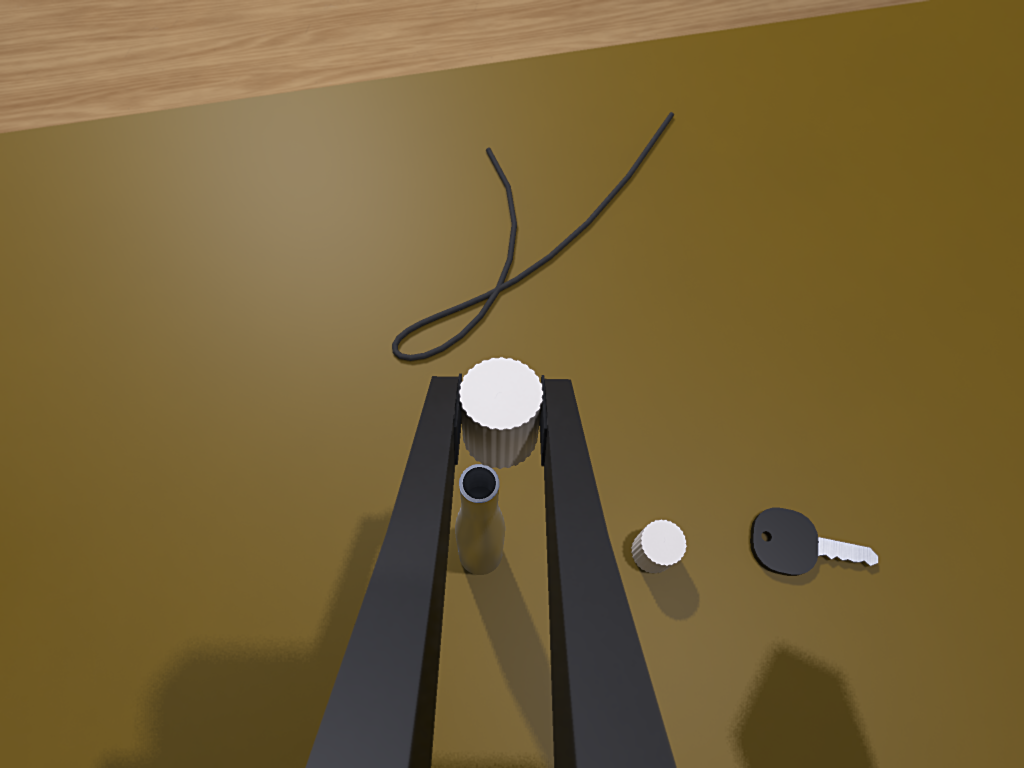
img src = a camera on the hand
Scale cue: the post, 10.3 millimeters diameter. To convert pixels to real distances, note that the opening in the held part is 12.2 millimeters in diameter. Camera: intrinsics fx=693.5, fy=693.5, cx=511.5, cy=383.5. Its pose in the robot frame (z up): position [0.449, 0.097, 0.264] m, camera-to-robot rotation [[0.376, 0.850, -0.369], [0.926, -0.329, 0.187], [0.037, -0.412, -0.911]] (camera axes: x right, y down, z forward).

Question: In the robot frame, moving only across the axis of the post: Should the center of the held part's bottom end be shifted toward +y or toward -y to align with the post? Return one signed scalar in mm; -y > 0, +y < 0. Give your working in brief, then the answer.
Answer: Move to the right ≈ -4.6 mm, along [0.38, 0.92, 0.00]
Move away from the viewer ≈ -2.1 mm, along [-0.92, 0.38, 0.00]
y: -4.6 × 0.92 + -2.1 × 0.38 = -5.0 mm
Final answer: 5.0
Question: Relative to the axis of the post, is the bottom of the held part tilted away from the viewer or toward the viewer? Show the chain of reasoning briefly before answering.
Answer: Bottom at (500, 434)
10 mm back along its center line: (500, 411)
If it were straight, that would be at (501, 417)
The difference has a component of 5.6 px away from the viewer
At about 4.59 px/mm, that's 5.6 / 4.59 = 1.2 mm
Its upper end leans asin(1.2 / 10) = 7° that way, so its bottom points toward the viewer
Final answer: toward
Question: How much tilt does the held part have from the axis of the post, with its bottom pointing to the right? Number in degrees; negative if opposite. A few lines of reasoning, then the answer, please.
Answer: Bottom at (500, 434)
10 mm back along its center line: (500, 411)
If it were straight, that would be at (501, 417)
The difference has a component of 0.7 px to the left
At about 4.94 px/mm, that's 0.7 / 4.94 = 0.1 mm
Its upper end leans asin(0.1 / 10) = 1° that way, so its bottom points to the right
Final answer: 1
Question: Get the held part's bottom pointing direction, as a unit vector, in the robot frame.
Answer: [0.12, -0.03, -0.99]
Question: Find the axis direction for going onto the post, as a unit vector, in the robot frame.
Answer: [0.00, 0.00, -1.00]
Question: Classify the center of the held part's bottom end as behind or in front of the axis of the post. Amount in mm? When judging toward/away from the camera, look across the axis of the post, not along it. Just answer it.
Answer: behind, 2.1 mm
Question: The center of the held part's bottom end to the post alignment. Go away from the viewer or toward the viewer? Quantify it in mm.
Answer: toward, 2.1 mm
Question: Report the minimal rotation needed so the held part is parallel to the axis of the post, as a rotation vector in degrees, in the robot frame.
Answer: [2, 7, 0]
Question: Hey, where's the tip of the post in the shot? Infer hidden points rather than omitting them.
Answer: (479, 482)
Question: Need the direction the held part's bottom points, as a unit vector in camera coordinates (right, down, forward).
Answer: [-0.02, 0.52, 0.85]
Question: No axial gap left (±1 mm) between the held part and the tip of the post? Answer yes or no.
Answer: no
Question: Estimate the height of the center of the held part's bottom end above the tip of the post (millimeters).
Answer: 30.3 mm
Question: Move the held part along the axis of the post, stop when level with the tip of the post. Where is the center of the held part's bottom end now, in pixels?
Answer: (497, 475)
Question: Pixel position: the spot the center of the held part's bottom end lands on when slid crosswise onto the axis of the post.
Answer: (478, 442)
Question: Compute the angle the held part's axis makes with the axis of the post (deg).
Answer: 7 degrees
